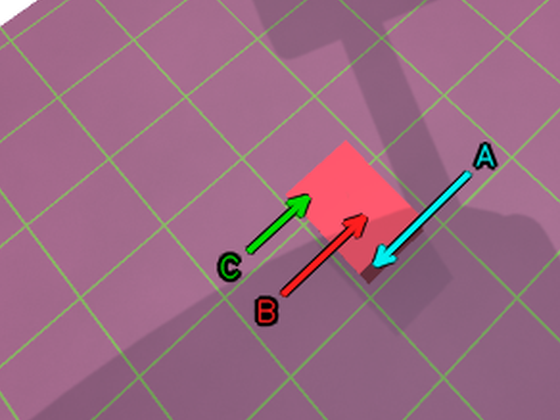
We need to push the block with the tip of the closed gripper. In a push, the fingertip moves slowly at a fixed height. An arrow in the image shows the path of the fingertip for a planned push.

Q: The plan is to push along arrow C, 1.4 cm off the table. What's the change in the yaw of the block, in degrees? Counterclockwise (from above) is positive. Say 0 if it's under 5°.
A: -42
